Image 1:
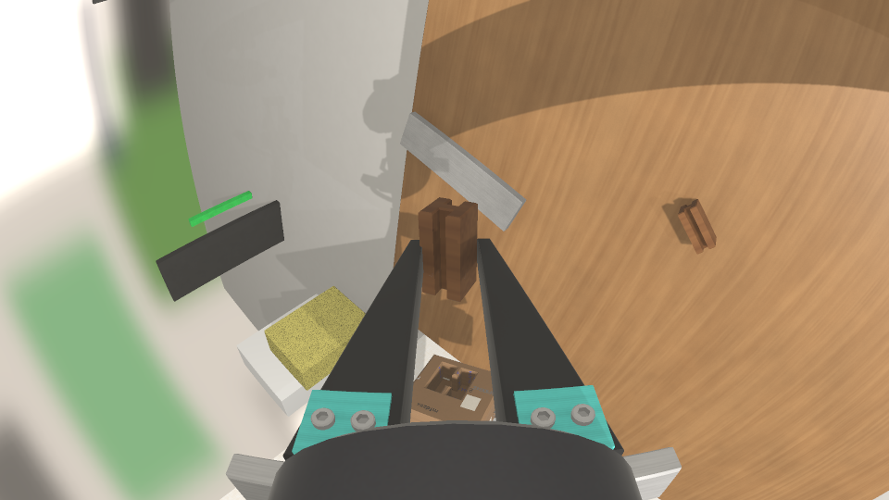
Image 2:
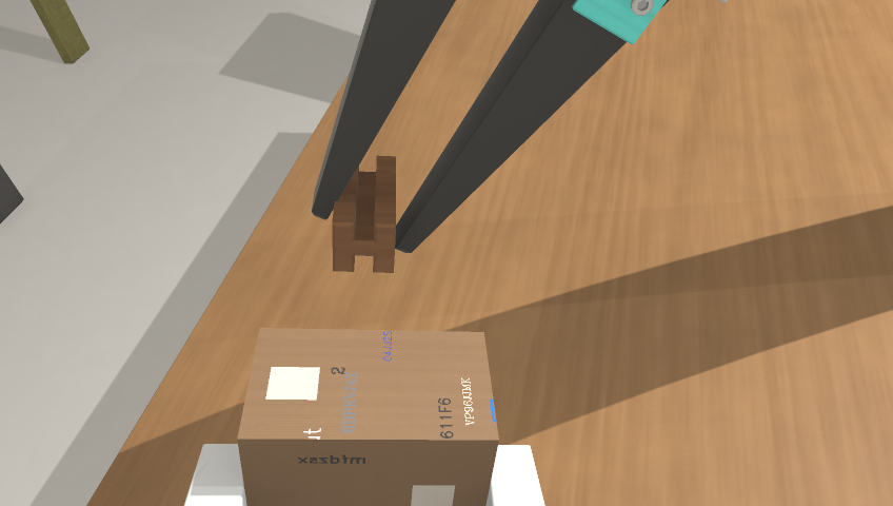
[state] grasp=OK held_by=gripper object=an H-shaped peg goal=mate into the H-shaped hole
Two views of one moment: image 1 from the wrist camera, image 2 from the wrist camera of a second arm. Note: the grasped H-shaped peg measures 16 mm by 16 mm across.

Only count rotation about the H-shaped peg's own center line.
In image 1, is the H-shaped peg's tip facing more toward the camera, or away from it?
Away
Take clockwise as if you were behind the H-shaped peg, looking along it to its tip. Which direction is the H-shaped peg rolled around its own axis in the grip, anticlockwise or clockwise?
Clockwise
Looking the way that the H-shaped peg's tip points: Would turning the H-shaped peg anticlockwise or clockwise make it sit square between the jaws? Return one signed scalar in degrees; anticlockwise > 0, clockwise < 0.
25
